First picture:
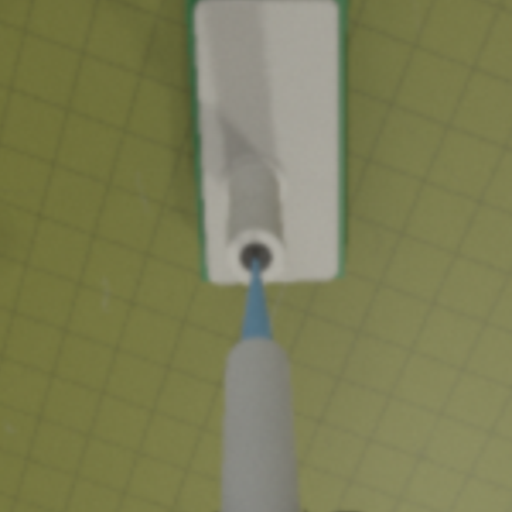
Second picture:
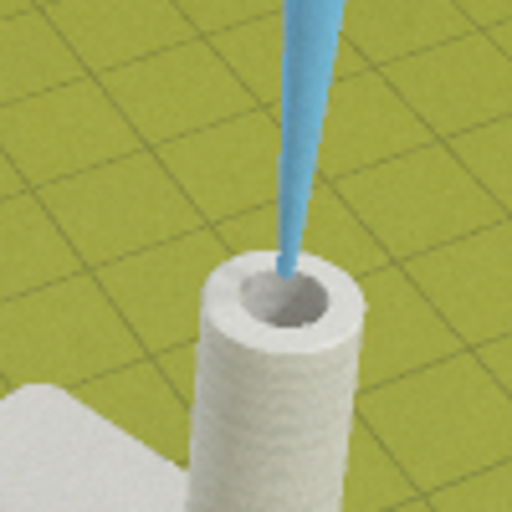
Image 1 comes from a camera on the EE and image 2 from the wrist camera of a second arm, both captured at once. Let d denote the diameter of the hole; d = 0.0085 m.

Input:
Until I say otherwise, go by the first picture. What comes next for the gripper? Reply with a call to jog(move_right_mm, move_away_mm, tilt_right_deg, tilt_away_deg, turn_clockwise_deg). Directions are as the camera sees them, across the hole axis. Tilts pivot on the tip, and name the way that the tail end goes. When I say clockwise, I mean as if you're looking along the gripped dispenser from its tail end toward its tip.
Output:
jog(0.0, 0.0, 0, 0, 0)
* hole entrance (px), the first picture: [255, 257]
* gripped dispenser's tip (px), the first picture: [255, 262]
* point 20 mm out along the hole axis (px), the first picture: [256, 290]
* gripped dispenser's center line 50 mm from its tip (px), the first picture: [257, 355]
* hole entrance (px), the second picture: [283, 297]
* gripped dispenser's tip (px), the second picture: [286, 273]
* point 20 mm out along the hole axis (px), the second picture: [302, 118]
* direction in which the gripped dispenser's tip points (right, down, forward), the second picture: [-0.04, 0.83, 0.56]
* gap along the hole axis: 2.9 mm
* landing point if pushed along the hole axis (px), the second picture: [283, 298]
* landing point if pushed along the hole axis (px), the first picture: [255, 257]
